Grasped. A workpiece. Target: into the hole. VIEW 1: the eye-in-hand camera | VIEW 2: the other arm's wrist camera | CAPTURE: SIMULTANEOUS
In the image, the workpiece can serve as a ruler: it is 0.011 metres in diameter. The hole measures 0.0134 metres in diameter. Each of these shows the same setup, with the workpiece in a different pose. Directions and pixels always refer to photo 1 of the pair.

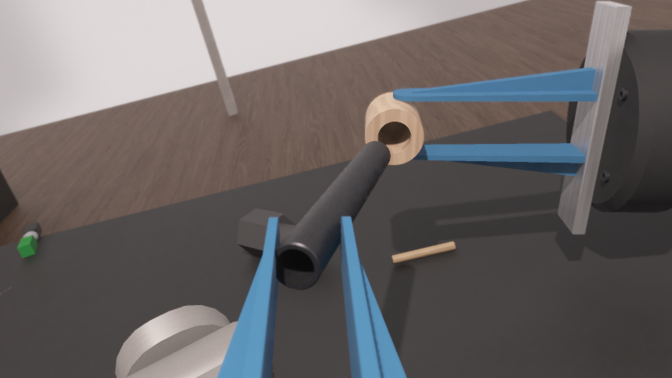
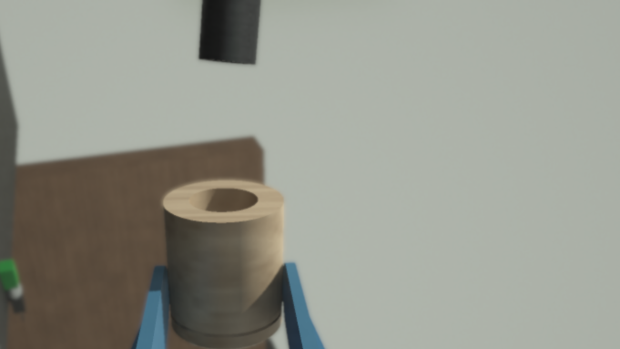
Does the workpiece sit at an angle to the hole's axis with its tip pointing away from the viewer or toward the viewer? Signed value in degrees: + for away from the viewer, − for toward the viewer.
7

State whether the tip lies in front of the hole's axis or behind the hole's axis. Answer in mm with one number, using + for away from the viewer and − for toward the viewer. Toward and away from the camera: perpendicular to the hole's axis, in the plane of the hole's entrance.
-2.1

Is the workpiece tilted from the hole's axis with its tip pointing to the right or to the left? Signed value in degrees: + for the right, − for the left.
10

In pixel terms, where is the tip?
(375, 155)

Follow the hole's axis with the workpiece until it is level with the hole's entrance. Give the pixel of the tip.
(374, 134)

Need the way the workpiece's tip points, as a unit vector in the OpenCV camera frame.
[0.26, -0.33, 0.91]

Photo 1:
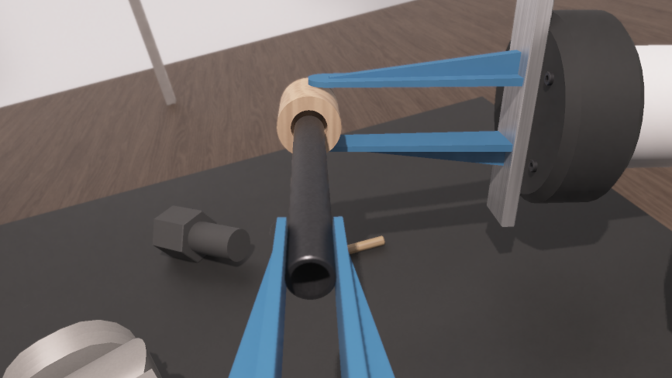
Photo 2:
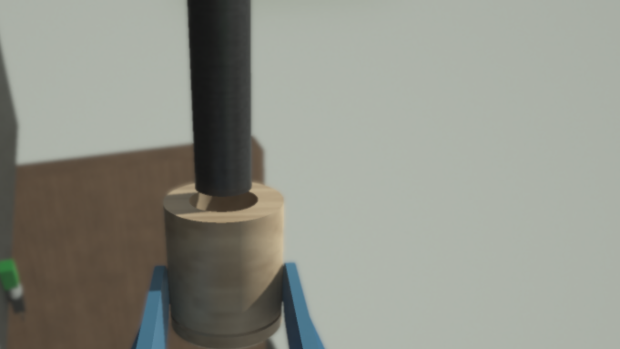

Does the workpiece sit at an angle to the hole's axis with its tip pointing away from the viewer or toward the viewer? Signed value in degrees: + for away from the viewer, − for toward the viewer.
0

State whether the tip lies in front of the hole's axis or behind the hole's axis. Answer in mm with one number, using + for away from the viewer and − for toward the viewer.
0.0

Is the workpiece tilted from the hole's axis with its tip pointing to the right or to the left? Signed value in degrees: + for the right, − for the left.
0

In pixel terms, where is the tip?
(309, 130)

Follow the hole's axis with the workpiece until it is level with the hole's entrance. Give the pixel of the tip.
(309, 127)

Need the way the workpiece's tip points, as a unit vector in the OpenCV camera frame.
[-0.02, -0.45, 0.89]

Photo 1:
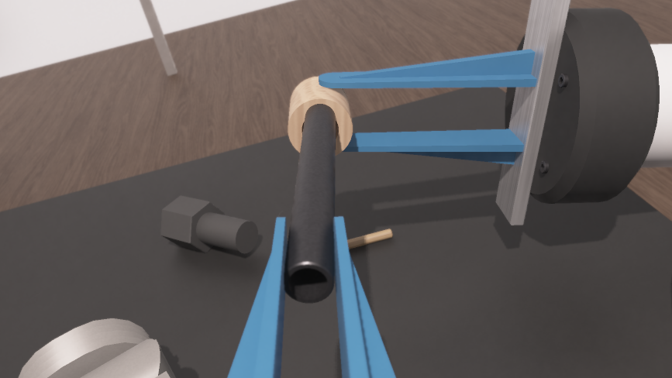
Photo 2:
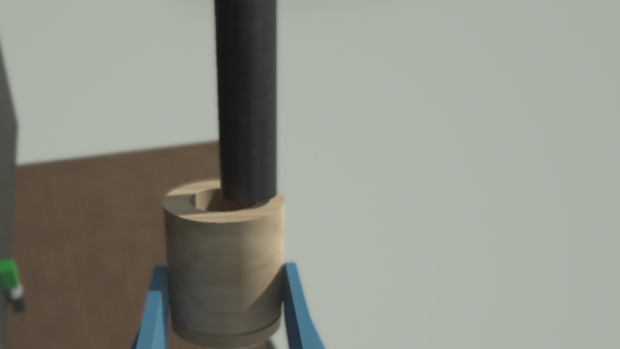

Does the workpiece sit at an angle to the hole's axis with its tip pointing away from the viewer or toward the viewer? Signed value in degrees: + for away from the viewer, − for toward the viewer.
0

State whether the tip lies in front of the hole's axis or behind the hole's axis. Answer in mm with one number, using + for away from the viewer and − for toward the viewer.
-4.9

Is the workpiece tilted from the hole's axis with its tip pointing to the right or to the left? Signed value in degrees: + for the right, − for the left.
3

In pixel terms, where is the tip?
(320, 118)

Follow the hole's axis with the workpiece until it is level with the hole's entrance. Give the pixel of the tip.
(320, 117)

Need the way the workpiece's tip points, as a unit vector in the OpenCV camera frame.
[0.02, -0.50, 0.86]

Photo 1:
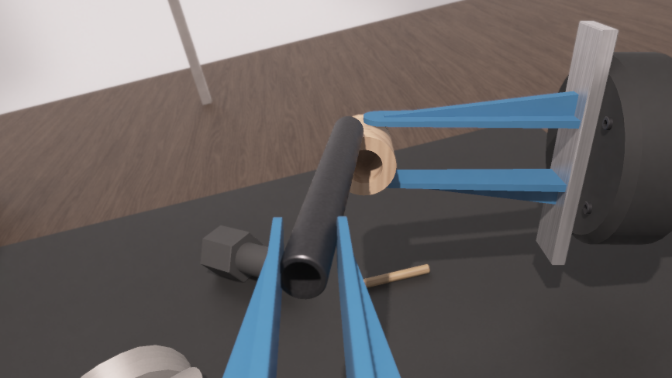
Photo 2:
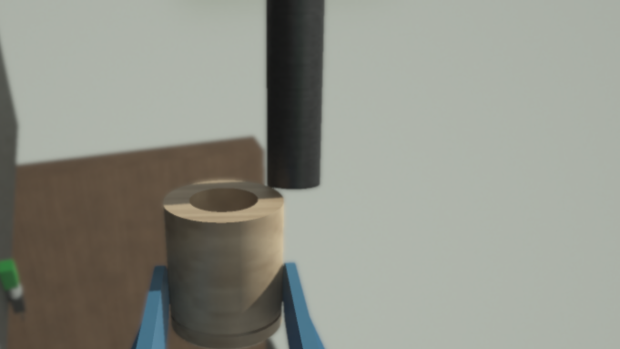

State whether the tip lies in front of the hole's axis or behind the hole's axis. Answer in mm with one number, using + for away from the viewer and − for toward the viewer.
-14.7

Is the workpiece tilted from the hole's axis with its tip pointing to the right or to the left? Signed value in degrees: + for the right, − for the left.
6

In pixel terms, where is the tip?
(348, 130)

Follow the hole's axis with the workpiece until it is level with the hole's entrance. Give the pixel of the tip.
(348, 130)

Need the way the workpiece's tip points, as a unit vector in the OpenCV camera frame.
[0.15, -0.44, 0.88]

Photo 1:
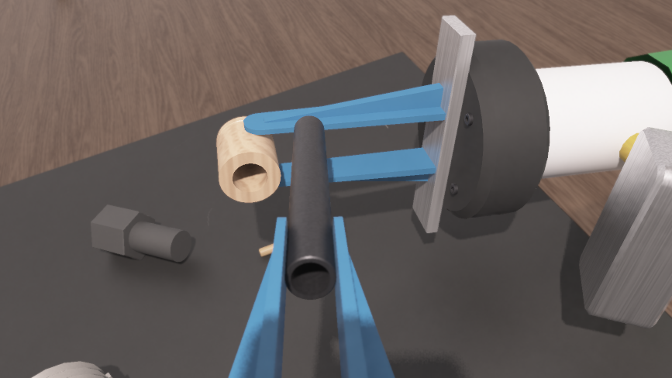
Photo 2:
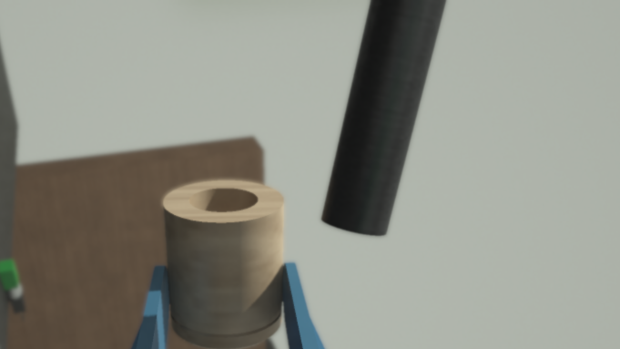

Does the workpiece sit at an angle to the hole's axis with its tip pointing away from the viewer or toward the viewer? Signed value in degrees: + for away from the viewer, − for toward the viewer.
13

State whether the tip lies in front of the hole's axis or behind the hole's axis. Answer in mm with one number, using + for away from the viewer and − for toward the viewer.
-17.4

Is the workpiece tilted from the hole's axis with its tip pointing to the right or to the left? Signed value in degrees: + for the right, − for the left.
7

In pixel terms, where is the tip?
(309, 130)

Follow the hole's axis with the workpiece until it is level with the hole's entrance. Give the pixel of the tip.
(307, 125)

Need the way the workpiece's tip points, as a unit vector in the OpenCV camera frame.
[-0.02, -0.45, 0.89]
